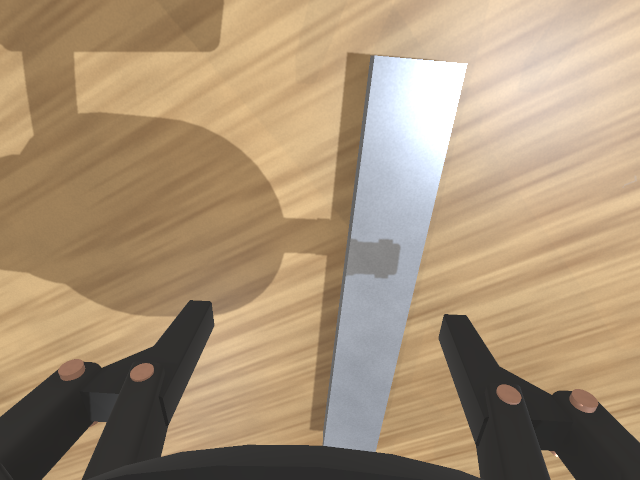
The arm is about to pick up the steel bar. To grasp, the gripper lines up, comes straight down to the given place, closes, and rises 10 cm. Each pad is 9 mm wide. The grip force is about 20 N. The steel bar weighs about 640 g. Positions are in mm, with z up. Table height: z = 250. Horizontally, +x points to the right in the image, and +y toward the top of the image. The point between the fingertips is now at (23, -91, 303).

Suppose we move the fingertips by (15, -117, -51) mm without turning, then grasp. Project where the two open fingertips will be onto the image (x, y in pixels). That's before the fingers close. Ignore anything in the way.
(296, 425) and (414, 433)

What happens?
It swings in the fingers, since they grip too far from its center of mass.

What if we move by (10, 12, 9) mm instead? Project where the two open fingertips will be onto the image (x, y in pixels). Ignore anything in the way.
(237, 298) and (500, 313)

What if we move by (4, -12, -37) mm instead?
(257, 278) and (423, 287)

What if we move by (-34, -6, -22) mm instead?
(139, 285) and (323, 295)

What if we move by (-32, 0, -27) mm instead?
(146, 263) and (328, 273)
